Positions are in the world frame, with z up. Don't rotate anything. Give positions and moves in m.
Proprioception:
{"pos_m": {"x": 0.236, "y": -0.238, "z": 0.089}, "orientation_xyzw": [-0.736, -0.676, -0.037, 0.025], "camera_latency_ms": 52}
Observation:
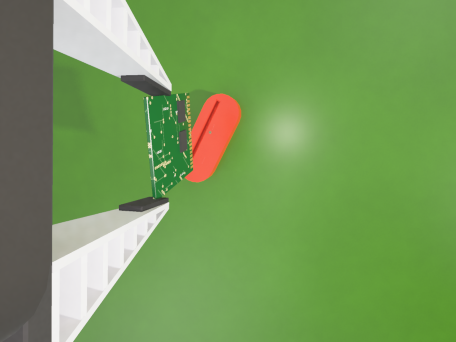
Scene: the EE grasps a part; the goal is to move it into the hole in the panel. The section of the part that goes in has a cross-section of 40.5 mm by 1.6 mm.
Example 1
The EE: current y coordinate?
-0.238
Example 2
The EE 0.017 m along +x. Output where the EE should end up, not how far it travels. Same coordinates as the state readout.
{"x": 0.253, "y": -0.238, "z": 0.089}
